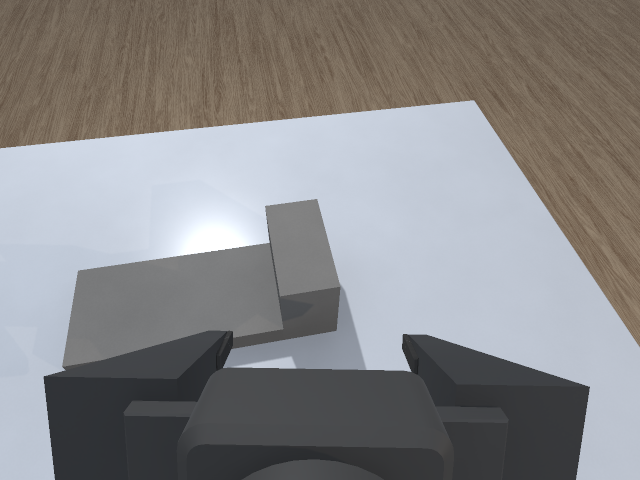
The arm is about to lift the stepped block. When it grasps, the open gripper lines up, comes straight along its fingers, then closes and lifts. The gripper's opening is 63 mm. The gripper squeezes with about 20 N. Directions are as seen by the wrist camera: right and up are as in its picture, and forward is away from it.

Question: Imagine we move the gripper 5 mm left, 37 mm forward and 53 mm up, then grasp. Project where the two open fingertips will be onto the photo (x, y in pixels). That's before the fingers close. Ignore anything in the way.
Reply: (238, 202) and (377, 205)

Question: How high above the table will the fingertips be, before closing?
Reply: 54 mm

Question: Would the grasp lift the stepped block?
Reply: No.

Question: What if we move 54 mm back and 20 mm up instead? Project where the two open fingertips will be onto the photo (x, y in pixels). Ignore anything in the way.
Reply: (191, 307) and (441, 312)

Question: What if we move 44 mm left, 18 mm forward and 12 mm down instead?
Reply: (135, 357) and (288, 360)

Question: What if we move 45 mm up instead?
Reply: (233, 217) and (402, 220)

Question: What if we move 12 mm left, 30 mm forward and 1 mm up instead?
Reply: (217, 320) and (361, 322)
